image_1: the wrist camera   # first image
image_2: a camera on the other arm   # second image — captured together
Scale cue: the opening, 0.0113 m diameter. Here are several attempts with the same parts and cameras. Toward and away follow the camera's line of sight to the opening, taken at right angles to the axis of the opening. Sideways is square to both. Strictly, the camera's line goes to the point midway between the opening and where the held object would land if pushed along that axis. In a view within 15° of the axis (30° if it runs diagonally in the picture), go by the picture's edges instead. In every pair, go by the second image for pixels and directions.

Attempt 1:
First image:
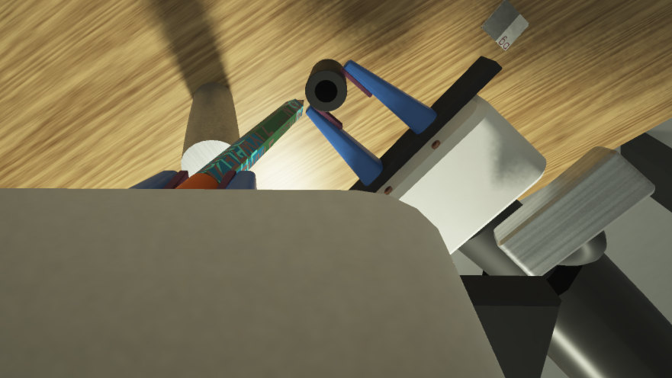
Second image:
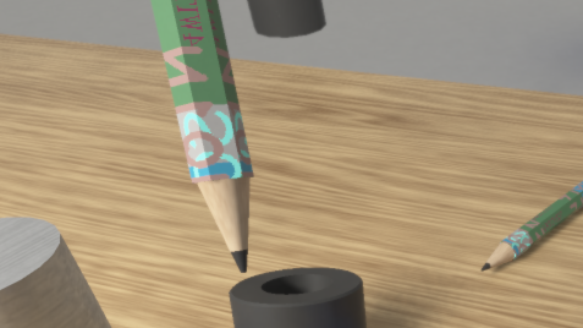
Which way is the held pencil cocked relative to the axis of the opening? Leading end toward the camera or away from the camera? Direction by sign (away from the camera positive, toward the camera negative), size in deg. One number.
-9

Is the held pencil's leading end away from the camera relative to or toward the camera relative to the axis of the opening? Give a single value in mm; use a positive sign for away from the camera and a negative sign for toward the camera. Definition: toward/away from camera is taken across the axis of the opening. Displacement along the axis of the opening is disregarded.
+9.4

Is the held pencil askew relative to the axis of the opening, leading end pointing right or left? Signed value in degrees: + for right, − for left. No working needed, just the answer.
+4

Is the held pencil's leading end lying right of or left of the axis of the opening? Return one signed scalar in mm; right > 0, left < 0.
-8.1
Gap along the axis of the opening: 0.2 mm

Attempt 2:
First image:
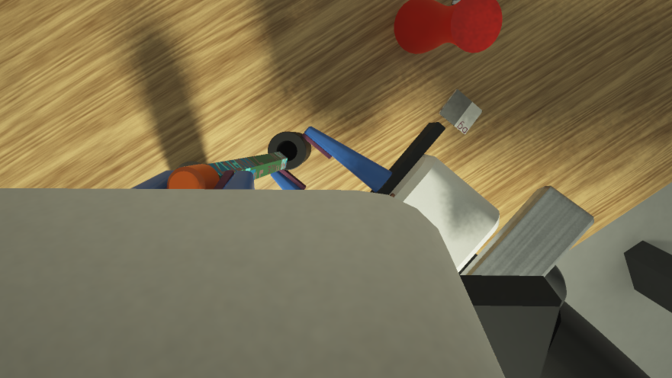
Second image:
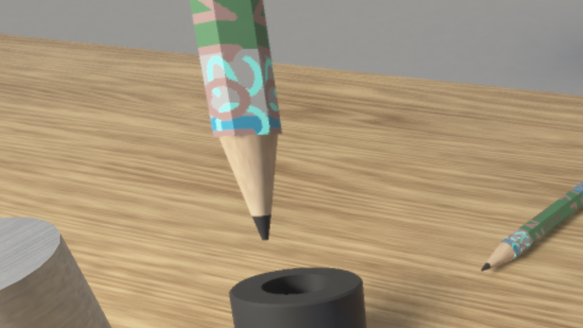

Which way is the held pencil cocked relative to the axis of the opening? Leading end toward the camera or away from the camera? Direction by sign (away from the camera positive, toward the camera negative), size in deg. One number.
-4

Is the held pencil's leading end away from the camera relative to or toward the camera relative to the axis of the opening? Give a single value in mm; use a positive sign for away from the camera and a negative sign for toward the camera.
-1.4

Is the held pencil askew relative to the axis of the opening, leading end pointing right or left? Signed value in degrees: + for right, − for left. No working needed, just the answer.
+1

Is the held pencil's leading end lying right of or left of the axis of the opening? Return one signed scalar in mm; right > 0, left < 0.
-4.0
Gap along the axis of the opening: 8.0 mm

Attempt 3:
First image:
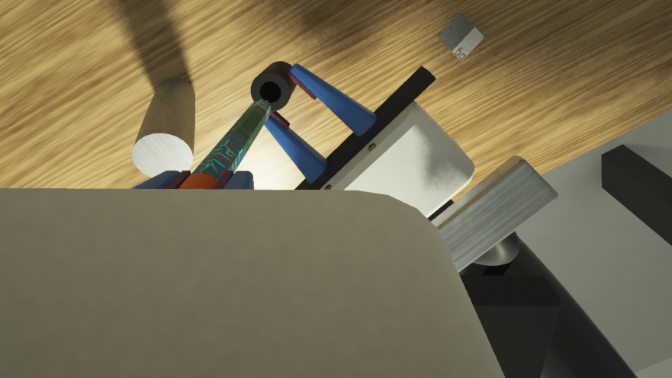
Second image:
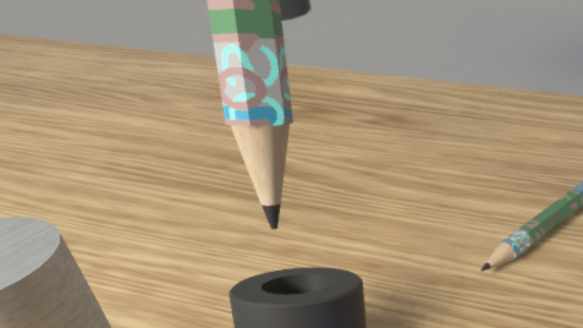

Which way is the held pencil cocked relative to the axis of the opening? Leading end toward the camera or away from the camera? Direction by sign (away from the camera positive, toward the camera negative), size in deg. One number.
0

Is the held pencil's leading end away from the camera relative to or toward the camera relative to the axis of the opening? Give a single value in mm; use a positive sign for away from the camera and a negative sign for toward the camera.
-0.8

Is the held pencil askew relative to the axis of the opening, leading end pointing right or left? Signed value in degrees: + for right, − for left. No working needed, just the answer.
0

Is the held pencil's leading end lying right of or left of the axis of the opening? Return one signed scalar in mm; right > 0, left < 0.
-2.4
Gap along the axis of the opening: 9.6 mm

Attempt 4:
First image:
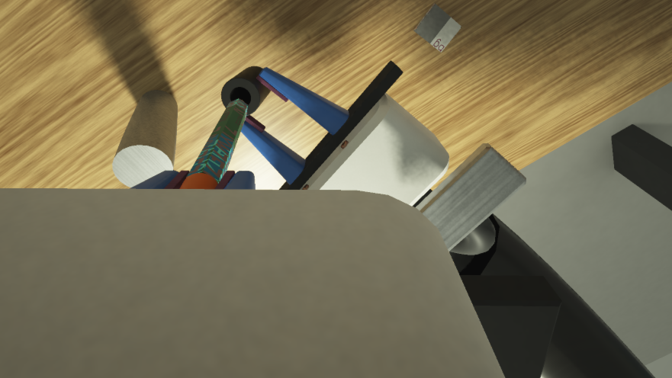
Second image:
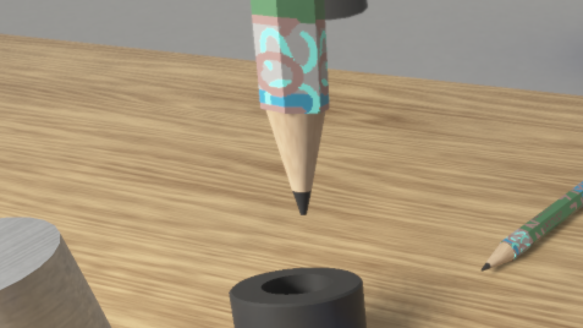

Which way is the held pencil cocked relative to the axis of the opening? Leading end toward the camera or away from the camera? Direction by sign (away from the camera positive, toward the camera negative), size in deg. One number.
+7

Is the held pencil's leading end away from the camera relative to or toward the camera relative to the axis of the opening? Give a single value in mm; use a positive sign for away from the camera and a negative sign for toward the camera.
-3.0

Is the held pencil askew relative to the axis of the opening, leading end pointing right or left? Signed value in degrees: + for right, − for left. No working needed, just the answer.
-2

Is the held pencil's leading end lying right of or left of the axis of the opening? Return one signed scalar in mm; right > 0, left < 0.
+2.2
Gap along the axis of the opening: 11.9 mm

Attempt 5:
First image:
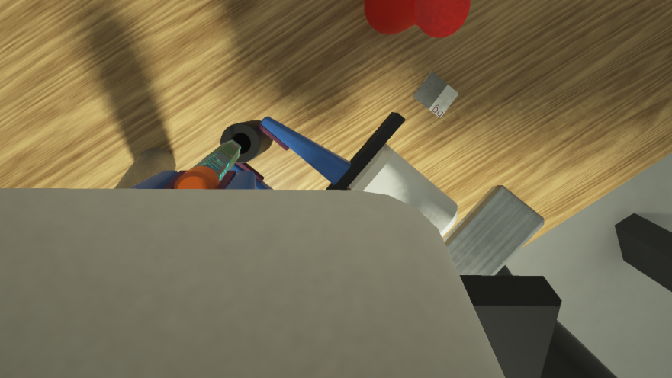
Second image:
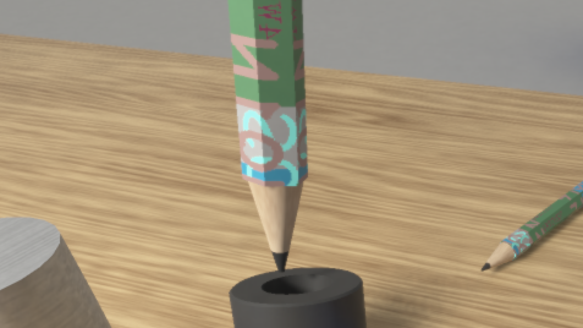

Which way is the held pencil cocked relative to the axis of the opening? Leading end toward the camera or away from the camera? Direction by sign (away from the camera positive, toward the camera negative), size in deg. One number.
+9

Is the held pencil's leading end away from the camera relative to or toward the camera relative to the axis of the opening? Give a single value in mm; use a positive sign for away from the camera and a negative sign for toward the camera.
+2.2

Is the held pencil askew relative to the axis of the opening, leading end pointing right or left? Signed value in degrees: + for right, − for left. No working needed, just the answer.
-4

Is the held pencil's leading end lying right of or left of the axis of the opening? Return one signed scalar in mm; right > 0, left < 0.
-2.3
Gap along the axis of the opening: 1.8 mm
